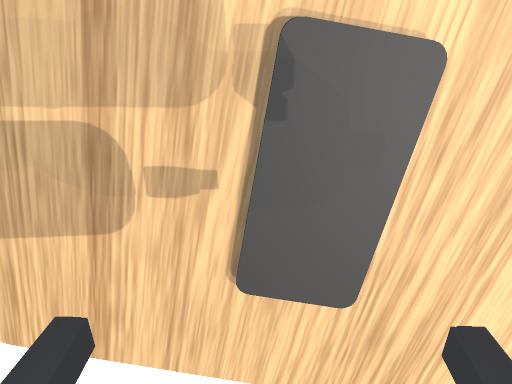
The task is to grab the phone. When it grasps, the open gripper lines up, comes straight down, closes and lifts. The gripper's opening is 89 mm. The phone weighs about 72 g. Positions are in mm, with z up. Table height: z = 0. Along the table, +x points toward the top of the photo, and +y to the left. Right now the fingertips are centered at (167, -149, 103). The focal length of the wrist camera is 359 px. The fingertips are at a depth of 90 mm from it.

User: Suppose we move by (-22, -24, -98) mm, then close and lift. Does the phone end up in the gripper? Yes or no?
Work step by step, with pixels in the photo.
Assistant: Open fingertips: (228, 216) and (399, 219)
Their height above the table: 5 mm
Way in: clear.
The fingers overlap it by 4 mm from their tips.
Width at the pads: 72 mm
Once gripped, the pads press on it about 10° from head-on.
Weight: about 72 g
Center of mass: (323, 185), 18 mm horizontally from the middle of where it's gripped
The pads can hold that.
Answer: Yes

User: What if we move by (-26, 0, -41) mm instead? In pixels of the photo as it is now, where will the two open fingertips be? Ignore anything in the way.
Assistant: (152, 296) and (382, 301)
